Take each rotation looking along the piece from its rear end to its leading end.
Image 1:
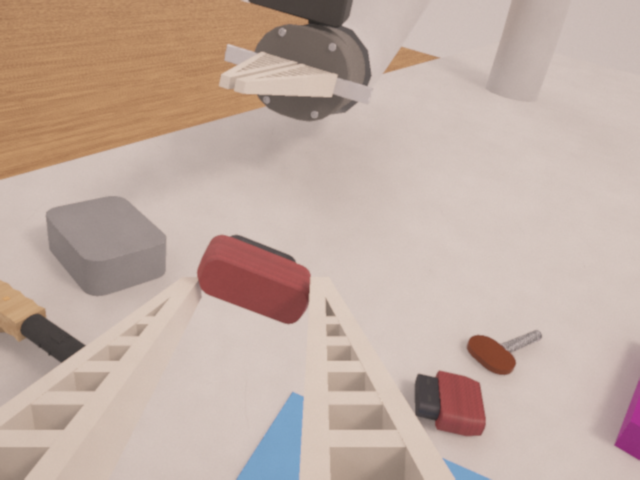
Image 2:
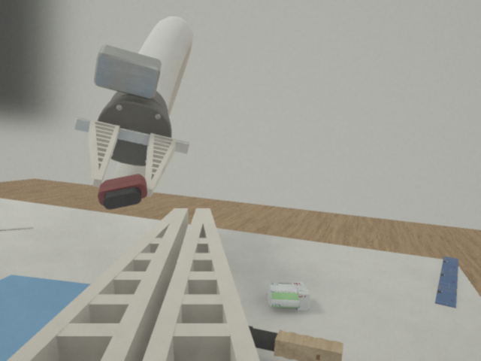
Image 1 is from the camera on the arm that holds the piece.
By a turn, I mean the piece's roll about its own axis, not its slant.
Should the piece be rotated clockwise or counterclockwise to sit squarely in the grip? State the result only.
counterclockwise
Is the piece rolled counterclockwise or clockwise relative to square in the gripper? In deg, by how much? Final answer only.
clockwise, 24 deg
